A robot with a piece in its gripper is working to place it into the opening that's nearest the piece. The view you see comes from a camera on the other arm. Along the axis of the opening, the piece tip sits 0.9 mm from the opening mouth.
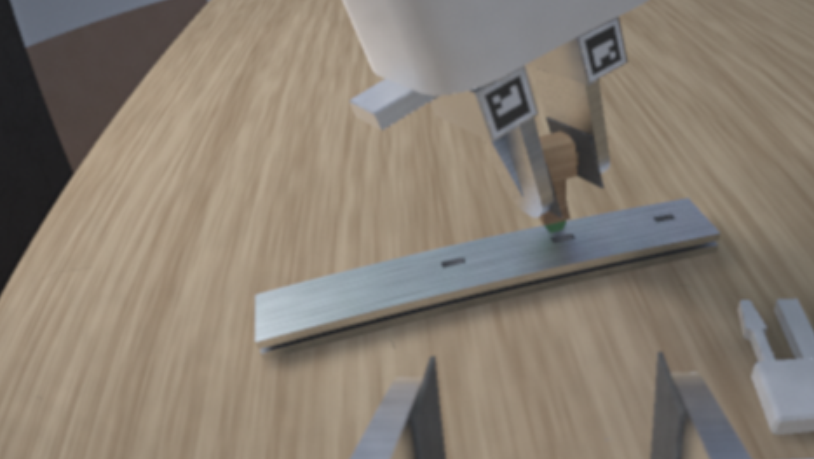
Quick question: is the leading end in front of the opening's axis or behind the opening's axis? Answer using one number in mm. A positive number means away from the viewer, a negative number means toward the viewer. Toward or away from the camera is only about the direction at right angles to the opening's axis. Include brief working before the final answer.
Leading end at (555, 230), opening at (563, 238)
Gap along the axis ≈ 0.9 mm
Pushed straight in, it lands at (555, 232)
Its miss has a component of 6.1 px away from the viewer
Scale that way ≈ 1.6 px/mm
Offset = 6.1 / 1.6 = 3.8 mm
Final answer: +3.8
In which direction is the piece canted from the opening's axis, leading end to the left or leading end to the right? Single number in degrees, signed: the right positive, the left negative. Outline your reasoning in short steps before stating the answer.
Leading end at (555, 230)
30 mm back along its center line: (548, 158)
If it were straight, that would be at (554, 157)
The difference has a component of 5.8 px to the left
At about 3.01 px/mm, that's 5.8 / 3.01 = 1.9 mm
Its back end leans asin(1.9 / 30) = 4° that way, so its leading end points to the right
Final answer: +4
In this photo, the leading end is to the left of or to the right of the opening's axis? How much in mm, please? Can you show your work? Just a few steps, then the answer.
Leading end at (555, 230), opening at (563, 238)
Gap along the axis ≈ 0.9 mm
Pushed straight in, it lands at (555, 232)
Its miss has a component of 7.2 px to the left
Scale that way ≈ 2.8 px/mm
Offset = 7.2 / 2.8 = 2.6 mm
Final answer: left, 2.6 mm
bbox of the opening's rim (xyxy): [550, 233, 575, 243]
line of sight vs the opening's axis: 55 degrees
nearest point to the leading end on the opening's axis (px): (563, 236)
